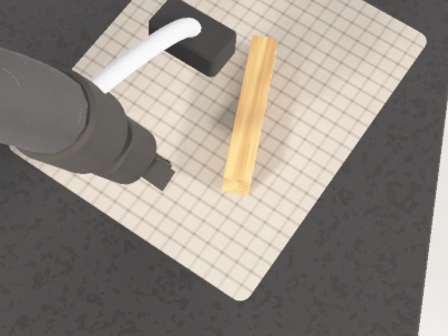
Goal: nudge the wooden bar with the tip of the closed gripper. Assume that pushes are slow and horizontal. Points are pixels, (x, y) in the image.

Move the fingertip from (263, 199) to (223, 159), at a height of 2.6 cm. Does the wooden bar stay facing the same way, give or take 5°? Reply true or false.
false
